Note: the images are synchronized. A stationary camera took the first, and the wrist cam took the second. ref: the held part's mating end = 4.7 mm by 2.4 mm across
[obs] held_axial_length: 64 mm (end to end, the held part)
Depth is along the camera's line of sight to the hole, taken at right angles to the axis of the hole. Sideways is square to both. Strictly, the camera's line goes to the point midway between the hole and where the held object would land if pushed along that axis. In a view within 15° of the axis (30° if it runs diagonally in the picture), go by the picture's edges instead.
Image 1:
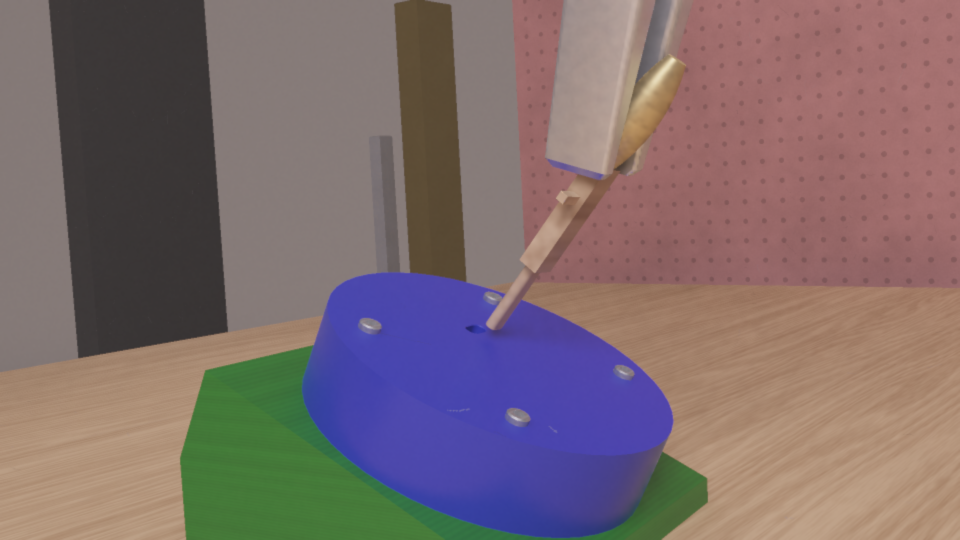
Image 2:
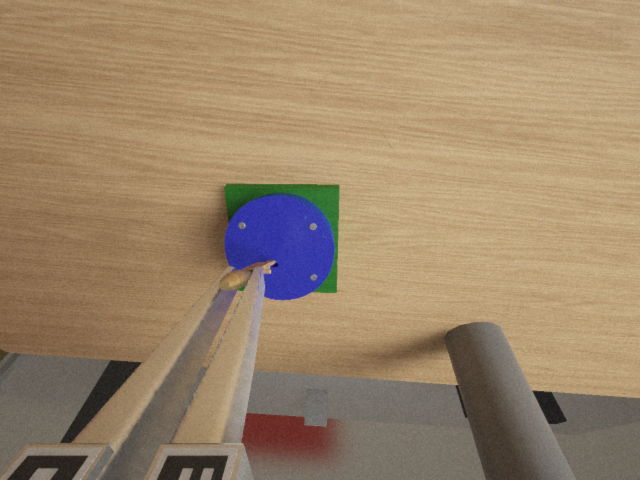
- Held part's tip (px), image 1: [493, 326]
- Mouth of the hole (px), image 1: [475, 328]
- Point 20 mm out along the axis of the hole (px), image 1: [508, 241]
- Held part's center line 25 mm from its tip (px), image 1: [560, 229]
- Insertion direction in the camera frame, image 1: [-0.33, 0.90, 0.30]
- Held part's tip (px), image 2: [272, 261]
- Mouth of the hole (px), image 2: [274, 264]
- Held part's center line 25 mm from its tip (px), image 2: [258, 268]
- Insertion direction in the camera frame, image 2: [0.04, -0.34, 0.94]
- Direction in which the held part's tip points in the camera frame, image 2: [0.11, -0.12, 0.99]
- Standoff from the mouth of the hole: 2 mm
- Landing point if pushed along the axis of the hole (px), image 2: [272, 260]
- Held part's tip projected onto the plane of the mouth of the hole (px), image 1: [489, 335]
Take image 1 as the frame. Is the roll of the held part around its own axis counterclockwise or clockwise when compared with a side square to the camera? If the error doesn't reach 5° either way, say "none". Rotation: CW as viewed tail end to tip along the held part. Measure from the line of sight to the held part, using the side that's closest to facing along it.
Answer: Clockwise
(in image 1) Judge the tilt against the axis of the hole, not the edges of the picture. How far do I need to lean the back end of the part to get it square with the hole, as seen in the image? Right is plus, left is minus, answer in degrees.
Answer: -13°
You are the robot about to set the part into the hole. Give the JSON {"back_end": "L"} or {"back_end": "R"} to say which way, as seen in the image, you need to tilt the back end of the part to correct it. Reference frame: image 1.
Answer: {"back_end": "L"}
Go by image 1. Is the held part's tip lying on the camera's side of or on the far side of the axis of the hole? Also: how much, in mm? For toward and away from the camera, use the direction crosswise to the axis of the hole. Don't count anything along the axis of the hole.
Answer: 1 mm to the camera's side
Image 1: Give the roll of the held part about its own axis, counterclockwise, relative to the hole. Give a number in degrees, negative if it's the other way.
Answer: 0
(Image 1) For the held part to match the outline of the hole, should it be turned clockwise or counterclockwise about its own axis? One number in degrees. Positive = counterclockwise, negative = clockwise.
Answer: 0
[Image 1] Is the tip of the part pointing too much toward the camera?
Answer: No
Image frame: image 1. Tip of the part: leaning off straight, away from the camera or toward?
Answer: Away
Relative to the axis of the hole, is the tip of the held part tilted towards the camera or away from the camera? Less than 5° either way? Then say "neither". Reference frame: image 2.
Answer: Away
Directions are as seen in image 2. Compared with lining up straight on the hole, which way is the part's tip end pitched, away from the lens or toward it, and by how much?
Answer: Away from the lens, 9°
